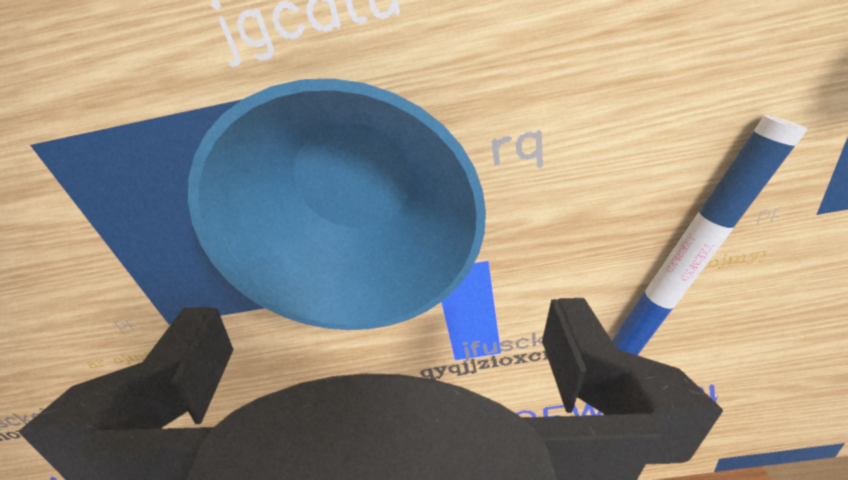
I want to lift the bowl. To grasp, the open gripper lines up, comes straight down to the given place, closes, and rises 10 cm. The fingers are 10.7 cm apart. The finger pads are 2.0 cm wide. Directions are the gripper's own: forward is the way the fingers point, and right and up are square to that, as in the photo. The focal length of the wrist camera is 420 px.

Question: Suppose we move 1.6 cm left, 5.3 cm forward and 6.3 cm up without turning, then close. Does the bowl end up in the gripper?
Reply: No.

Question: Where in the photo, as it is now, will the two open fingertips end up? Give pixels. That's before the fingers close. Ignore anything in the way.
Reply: (183, 90) and (488, 86)

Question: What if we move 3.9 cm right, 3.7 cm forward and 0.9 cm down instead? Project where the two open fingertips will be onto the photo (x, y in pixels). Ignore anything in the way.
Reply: (357, 274) and (610, 268)

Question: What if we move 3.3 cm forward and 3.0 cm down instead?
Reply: (271, 321) and (515, 315)

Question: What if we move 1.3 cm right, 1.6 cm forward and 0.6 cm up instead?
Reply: (274, 281) and (572, 274)

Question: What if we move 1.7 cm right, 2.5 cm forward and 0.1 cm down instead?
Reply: (294, 280) and (571, 273)

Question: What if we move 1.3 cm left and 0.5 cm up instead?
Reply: (182, 319) and (509, 311)

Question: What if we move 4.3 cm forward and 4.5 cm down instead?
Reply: (284, 328) and (507, 322)

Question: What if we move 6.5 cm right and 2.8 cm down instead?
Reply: (421, 376) and (703, 368)
